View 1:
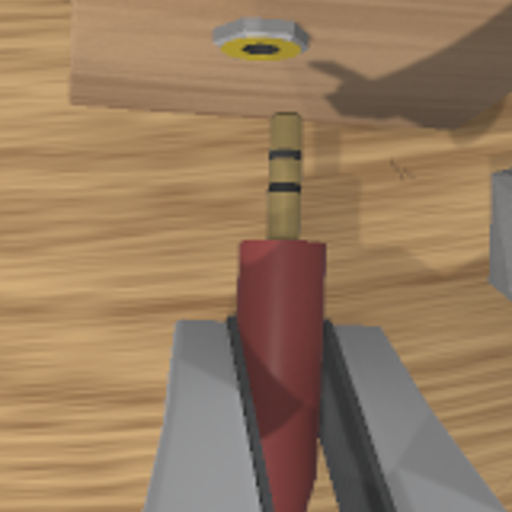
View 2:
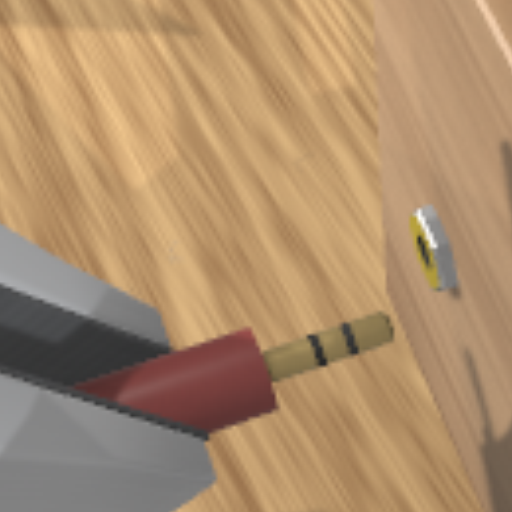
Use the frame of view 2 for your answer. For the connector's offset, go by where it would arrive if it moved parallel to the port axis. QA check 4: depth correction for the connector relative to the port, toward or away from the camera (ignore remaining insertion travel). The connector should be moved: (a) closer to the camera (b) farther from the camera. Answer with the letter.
a

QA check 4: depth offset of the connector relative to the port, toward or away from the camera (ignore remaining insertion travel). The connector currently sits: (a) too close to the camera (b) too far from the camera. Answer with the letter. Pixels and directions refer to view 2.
b

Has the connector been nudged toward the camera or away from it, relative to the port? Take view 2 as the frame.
Away from it

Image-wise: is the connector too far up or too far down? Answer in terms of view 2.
Too far down

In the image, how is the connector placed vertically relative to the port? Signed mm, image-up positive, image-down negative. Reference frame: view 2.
-6 mm

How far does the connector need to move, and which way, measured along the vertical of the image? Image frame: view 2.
6 mm toward the top
